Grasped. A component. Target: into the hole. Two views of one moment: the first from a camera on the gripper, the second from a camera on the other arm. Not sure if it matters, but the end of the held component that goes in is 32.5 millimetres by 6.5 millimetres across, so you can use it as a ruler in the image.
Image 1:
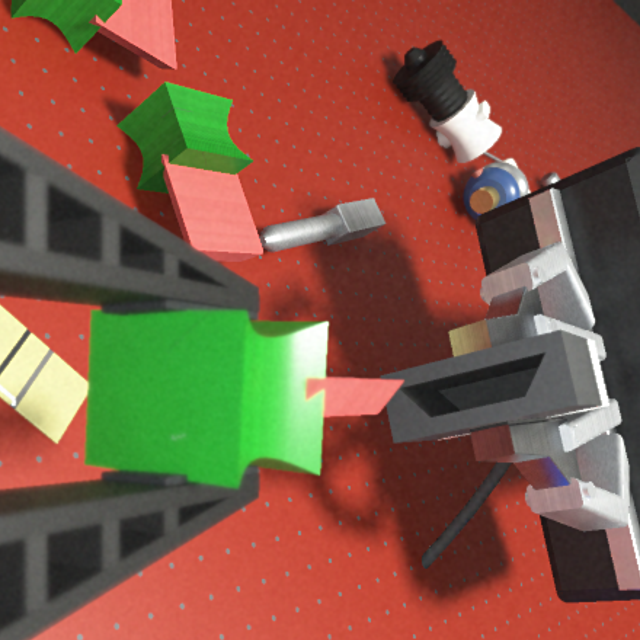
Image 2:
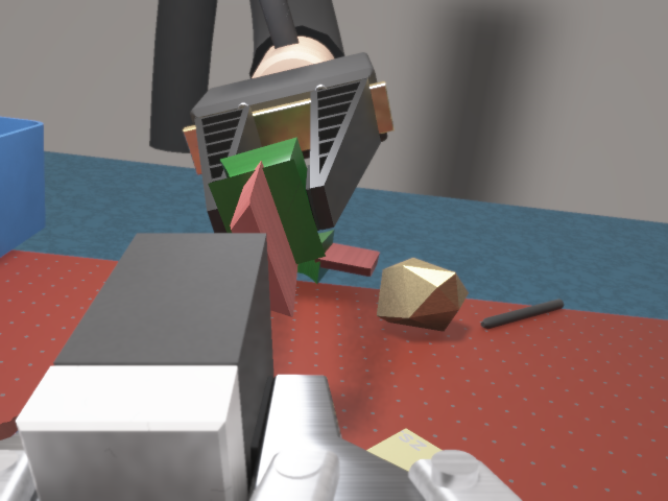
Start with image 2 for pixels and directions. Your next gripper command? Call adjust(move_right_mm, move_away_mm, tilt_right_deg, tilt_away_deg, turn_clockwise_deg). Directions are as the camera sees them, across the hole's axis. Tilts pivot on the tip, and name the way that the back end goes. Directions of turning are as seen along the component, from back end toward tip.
adjust(-3.2, -10.4, 0, -2, -16)
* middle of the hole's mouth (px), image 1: [472, 389]
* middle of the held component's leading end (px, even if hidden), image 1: [330, 393]
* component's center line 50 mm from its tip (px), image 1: [160, 393]
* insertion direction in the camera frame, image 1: [0.54, 0.02, 0.84]
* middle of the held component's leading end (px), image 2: [259, 266]
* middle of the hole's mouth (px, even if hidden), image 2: [215, 369]
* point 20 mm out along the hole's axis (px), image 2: [234, 300]
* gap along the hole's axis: 53 mm
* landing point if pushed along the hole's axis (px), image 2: [224, 423]
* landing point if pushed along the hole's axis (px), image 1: [430, 397]
